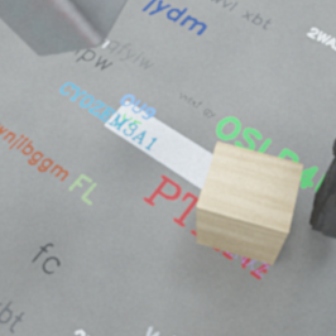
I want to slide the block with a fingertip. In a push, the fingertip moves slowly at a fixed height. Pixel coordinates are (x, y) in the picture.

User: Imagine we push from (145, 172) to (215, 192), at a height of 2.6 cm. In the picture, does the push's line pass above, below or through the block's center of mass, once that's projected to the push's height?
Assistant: Through it

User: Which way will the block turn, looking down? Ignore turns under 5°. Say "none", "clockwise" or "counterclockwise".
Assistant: none
